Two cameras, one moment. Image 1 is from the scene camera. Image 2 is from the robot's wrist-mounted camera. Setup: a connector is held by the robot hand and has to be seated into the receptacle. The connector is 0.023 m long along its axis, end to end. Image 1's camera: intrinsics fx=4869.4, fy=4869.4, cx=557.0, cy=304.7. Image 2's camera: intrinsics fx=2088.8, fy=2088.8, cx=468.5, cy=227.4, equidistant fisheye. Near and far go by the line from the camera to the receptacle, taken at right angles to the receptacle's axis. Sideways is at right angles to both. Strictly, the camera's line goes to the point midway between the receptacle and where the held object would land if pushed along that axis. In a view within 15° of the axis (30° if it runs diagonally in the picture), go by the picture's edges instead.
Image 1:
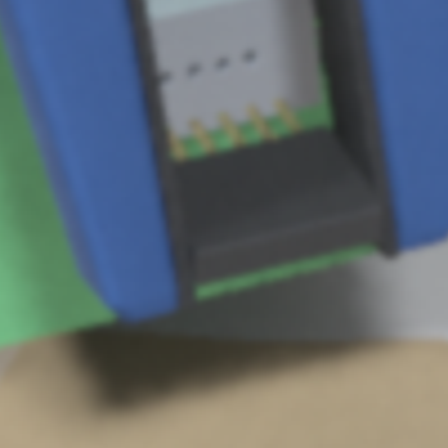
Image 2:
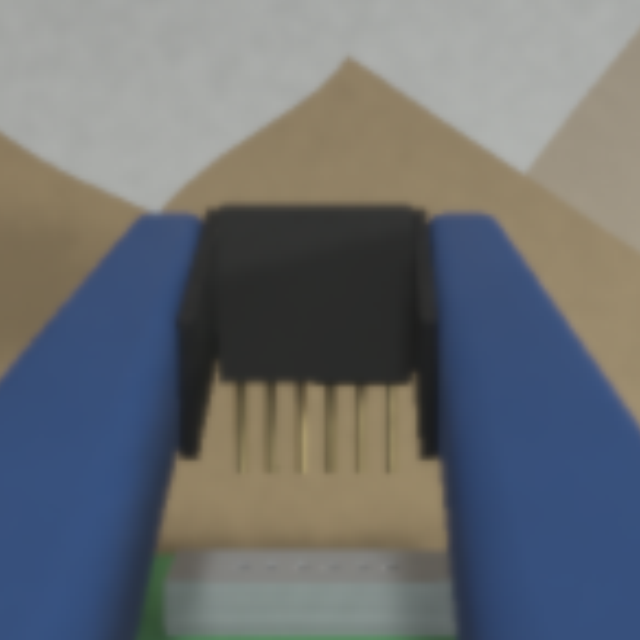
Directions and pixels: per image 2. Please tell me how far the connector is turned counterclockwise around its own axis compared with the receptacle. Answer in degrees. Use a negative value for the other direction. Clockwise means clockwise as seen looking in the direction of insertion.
0

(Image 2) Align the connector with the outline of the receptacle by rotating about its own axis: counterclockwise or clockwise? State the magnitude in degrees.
0°
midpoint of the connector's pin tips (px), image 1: [208, 119]
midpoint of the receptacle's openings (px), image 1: [180, 75]
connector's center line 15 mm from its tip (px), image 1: [262, 202]
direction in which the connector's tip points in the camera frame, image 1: [-0.36, -0.49, 0.79]
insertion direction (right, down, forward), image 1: [-0.36, -0.49, 0.79]
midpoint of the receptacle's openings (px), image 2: [316, 566]
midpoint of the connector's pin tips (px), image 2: [316, 472]
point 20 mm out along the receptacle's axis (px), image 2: [314, 334]
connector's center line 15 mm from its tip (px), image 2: [315, 297]
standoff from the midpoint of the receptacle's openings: 8.1 mm
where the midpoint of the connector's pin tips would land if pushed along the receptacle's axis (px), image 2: [316, 566]
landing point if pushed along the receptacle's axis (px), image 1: [180, 76]
